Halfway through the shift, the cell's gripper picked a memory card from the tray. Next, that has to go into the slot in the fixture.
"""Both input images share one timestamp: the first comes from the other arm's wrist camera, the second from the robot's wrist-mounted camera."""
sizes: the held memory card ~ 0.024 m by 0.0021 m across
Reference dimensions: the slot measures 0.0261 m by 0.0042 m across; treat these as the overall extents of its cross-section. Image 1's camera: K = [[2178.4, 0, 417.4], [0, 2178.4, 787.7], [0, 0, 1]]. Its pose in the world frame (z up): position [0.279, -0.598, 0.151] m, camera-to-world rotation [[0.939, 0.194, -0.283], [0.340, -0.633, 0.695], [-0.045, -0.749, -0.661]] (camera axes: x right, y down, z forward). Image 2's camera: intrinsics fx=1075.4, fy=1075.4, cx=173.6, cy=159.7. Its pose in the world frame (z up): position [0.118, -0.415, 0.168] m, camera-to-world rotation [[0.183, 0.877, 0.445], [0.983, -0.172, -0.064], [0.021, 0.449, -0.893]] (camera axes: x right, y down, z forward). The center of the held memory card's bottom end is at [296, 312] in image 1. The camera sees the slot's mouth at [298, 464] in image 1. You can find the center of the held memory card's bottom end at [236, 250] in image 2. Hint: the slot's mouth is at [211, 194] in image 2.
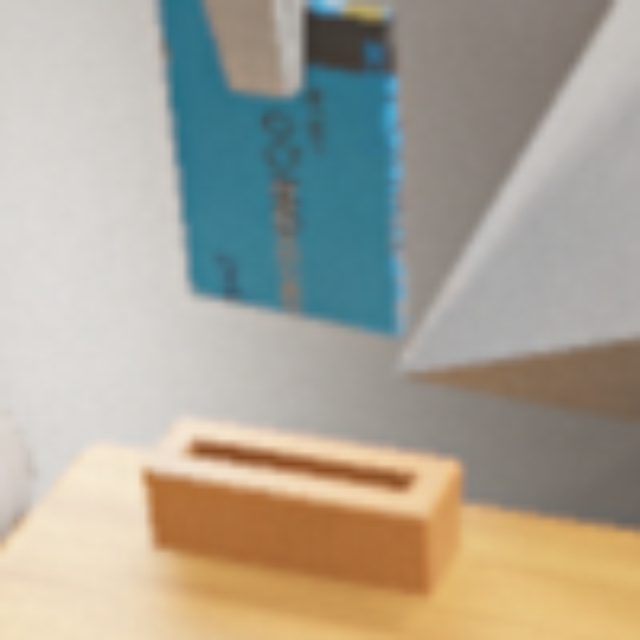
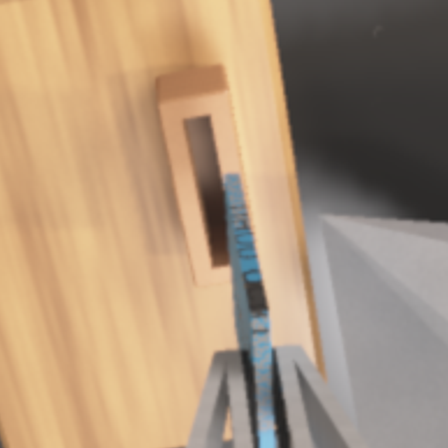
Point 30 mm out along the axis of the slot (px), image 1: [273, 201]
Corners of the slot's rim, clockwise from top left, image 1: [194, 435], [421, 472], [407, 494], [177, 456]
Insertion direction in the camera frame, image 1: [0.04, 0.75, 0.66]
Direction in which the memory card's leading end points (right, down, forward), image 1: [0.04, 0.76, 0.64]
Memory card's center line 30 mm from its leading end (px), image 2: [262, 390]
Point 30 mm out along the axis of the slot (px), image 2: [223, 308]
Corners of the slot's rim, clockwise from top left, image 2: [181, 119], [210, 114], [238, 264], [211, 268]
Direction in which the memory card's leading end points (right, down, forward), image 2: [-0.04, -0.45, 0.89]
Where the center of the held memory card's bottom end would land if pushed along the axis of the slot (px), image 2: [228, 192]
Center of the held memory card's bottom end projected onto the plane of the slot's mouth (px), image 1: [309, 451]

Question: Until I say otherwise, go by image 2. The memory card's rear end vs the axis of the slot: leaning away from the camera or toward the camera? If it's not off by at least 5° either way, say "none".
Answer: none

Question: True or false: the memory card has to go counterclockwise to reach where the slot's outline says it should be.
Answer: True.

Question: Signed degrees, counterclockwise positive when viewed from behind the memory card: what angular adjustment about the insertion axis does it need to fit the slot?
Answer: +5.7
